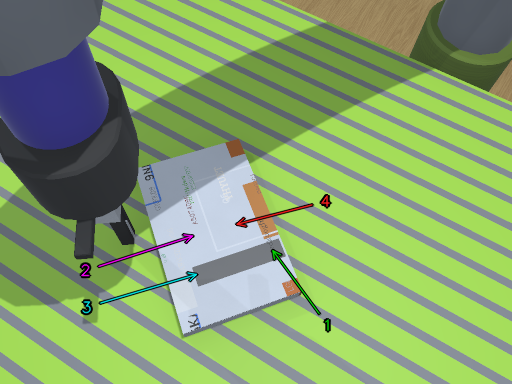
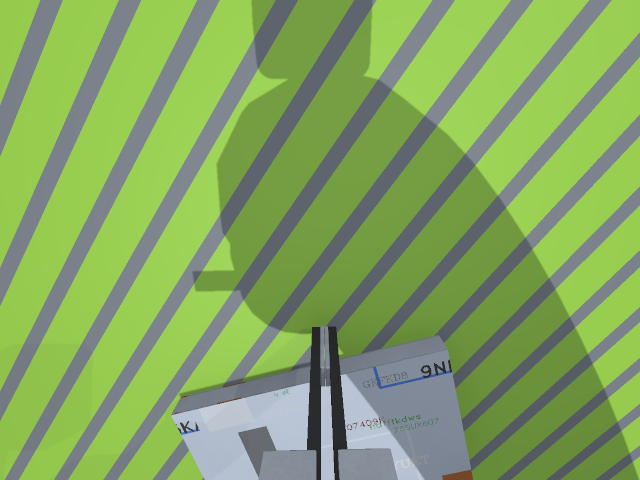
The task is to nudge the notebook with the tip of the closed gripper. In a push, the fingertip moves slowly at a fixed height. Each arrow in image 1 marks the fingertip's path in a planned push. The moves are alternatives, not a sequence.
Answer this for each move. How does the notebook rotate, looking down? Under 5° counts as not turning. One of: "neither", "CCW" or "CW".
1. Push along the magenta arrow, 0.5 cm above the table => neither
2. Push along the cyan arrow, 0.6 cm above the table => CCW
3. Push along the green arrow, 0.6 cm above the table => CCW
